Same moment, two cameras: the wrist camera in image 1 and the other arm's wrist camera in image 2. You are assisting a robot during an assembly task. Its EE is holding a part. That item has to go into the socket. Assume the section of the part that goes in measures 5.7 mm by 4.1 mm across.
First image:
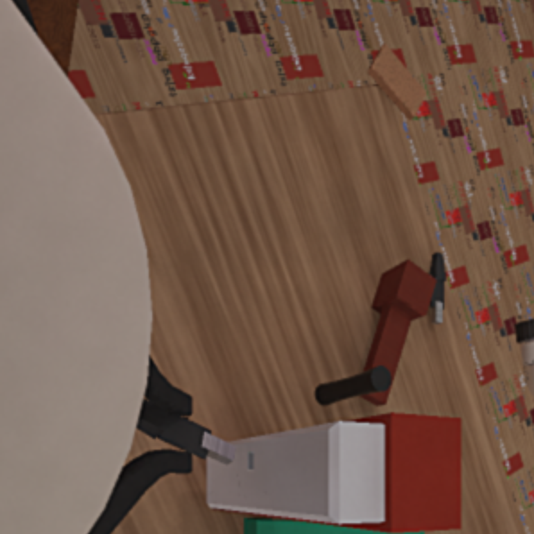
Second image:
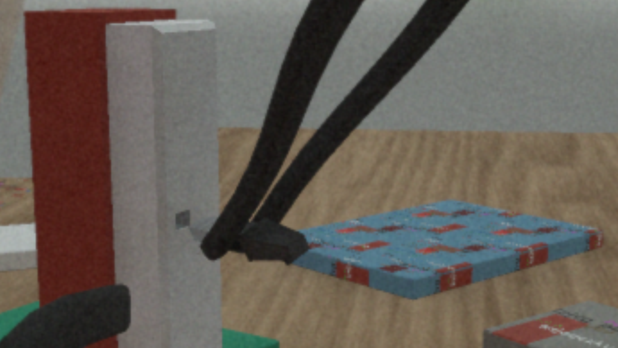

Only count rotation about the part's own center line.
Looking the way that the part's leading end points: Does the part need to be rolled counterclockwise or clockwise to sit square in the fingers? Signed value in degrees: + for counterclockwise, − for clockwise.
-21.7
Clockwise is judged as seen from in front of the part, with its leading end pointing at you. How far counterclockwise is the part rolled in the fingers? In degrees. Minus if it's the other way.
-21.7
